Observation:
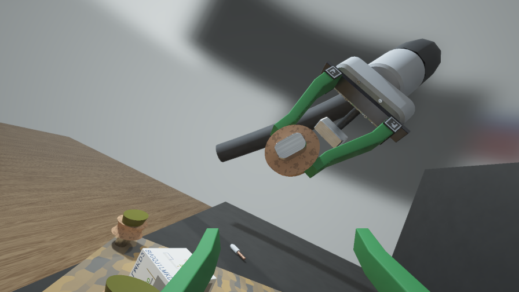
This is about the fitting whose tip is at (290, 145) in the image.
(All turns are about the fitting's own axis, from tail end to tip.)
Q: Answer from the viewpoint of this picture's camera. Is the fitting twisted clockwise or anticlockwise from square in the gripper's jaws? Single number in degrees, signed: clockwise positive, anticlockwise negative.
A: 13
